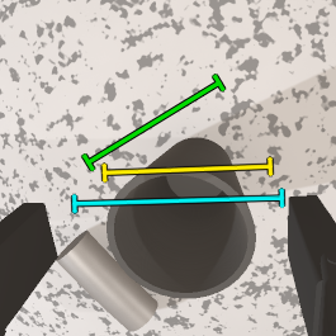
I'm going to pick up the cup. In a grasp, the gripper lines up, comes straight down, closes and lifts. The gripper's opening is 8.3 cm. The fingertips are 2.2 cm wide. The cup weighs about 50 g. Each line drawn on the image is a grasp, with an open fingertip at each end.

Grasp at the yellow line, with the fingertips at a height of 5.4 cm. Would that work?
Yes.
